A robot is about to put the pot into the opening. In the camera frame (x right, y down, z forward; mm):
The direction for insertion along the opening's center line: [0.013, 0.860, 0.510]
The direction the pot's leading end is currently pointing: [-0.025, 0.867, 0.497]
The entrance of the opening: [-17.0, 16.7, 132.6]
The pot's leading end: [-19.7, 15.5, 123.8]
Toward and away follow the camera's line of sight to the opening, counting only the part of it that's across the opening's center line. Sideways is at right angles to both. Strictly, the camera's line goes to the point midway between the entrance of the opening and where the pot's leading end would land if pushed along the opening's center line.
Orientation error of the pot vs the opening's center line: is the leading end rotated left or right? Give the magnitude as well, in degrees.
left, 2°
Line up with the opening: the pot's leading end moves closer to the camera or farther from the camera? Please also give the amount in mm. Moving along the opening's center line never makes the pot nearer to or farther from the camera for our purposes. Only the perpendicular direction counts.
farther, 6.3 mm
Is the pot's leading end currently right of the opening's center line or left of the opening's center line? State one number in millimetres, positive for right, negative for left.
-3.9
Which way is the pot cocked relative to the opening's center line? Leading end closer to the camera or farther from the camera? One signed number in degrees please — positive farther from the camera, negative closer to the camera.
0
